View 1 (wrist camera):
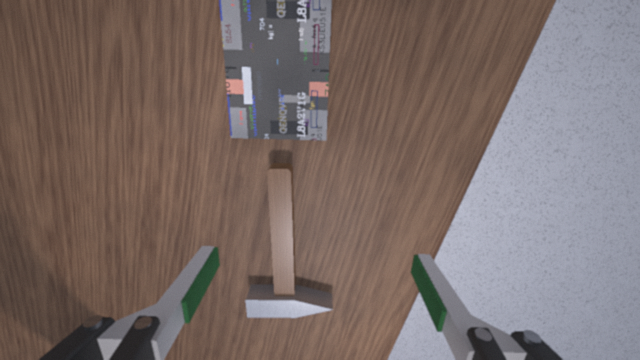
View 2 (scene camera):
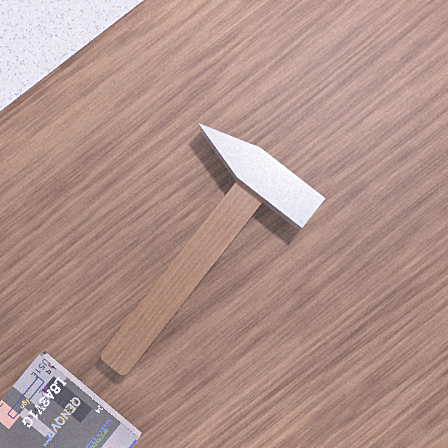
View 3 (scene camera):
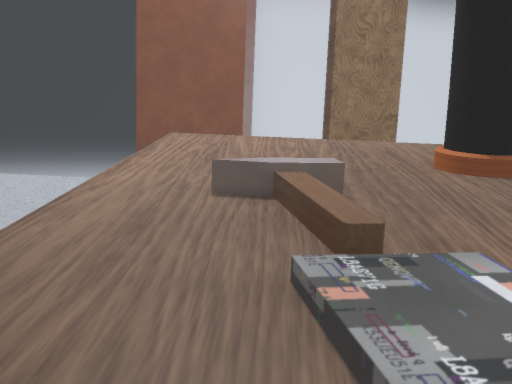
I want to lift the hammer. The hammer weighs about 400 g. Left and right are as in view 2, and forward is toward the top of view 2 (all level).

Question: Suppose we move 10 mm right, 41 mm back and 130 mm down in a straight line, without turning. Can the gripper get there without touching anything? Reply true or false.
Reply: true
